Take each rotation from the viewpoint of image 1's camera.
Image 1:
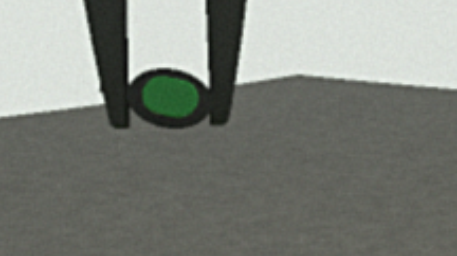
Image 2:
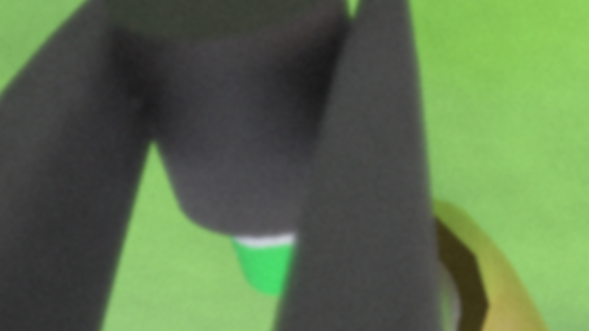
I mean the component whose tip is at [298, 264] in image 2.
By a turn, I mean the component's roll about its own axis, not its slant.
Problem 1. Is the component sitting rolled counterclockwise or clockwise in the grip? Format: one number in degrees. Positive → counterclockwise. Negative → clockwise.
-13

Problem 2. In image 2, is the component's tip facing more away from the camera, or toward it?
Away

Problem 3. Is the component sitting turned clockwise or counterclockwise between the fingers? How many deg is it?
Clockwise, 13°
